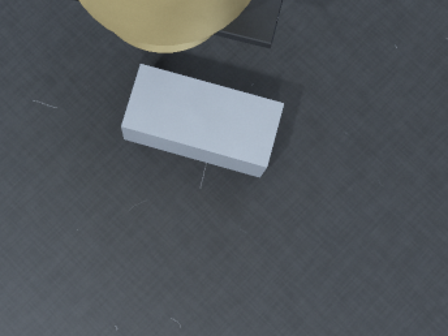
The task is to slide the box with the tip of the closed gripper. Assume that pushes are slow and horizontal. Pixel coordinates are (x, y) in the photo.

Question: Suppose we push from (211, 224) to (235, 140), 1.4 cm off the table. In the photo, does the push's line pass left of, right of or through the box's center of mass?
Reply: Right of it

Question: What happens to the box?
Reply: It slides, and turns counterclockwise by about 15° (seen from above).
